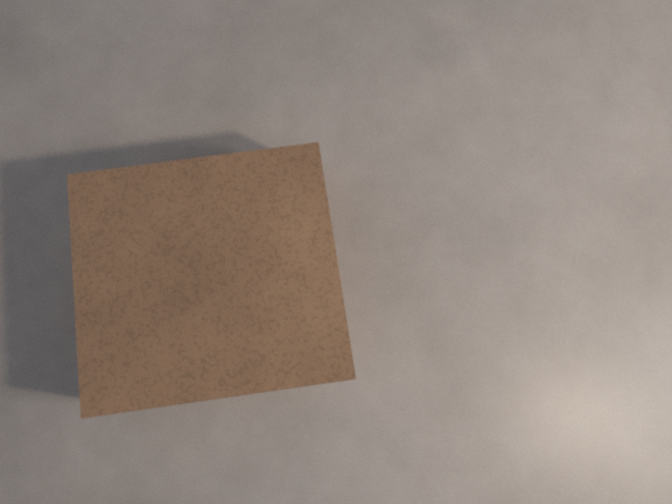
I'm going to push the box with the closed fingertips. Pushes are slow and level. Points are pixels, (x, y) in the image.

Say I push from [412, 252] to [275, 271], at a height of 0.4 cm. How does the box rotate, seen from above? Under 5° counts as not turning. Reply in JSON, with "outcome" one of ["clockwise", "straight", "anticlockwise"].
{"outcome": "straight"}
